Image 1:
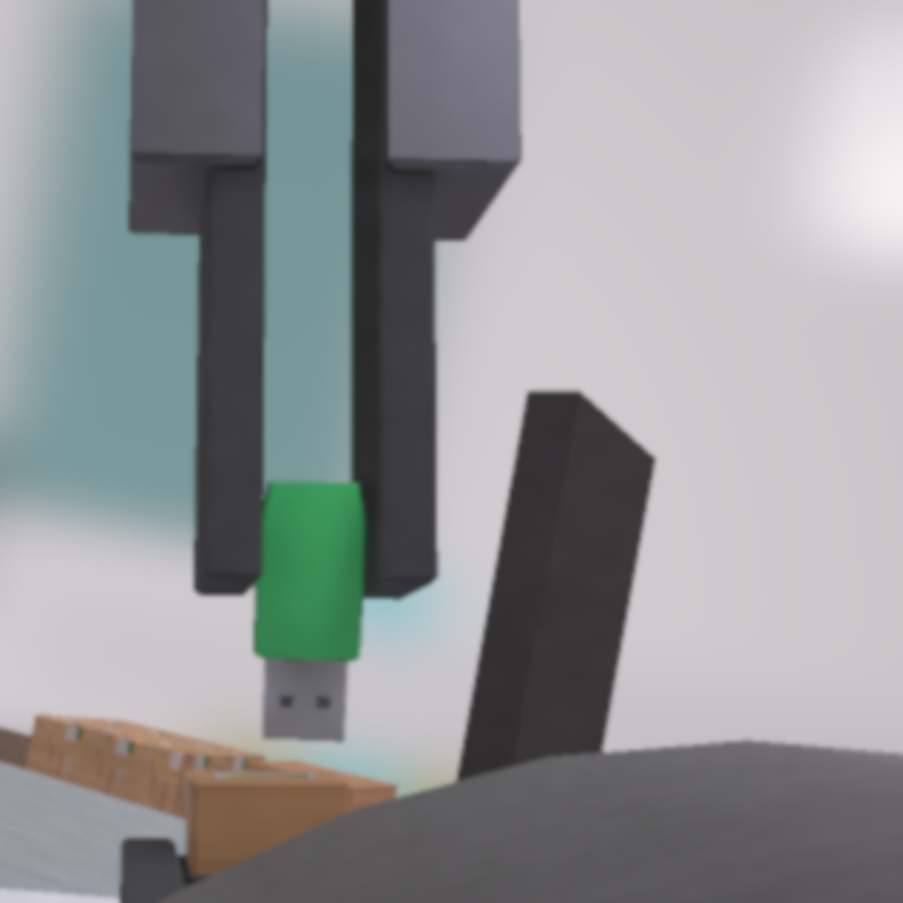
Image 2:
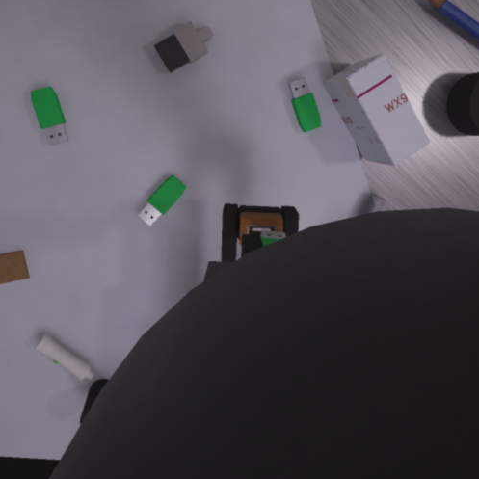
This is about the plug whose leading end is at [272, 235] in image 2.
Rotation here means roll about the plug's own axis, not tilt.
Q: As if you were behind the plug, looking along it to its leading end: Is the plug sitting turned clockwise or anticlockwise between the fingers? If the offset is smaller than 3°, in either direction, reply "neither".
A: Clockwise
